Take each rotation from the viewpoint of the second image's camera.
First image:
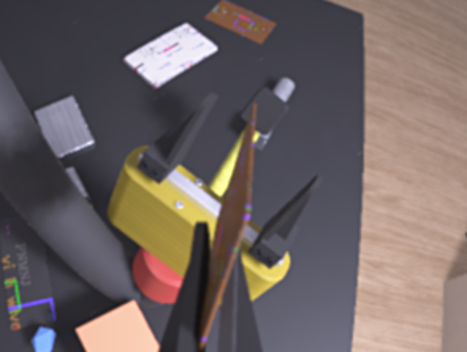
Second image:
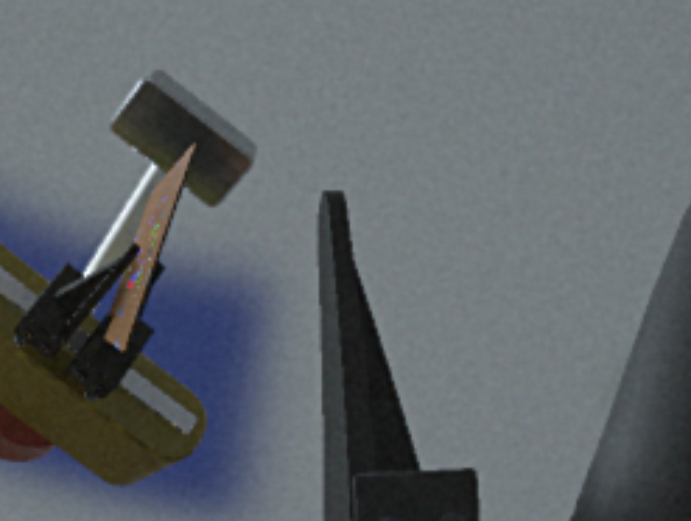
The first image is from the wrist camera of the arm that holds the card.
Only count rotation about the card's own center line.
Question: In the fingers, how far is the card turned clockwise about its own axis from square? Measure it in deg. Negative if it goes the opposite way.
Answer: -19
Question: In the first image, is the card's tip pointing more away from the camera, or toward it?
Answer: away
